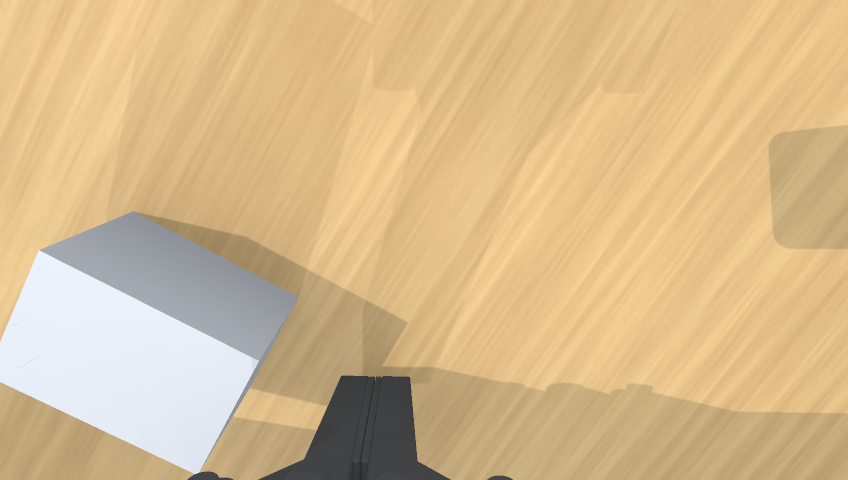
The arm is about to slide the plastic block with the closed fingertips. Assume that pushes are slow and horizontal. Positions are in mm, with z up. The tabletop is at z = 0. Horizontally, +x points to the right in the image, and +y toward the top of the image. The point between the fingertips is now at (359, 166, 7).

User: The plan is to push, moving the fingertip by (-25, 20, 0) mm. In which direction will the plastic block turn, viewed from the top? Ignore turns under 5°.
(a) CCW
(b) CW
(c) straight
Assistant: a
